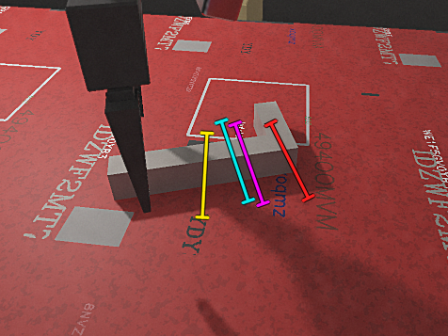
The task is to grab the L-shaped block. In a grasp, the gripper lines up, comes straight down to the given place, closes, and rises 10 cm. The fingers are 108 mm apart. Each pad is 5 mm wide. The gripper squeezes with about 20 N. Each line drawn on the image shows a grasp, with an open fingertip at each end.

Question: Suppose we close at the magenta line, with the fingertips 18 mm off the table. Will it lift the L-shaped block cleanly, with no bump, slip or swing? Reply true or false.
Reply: true
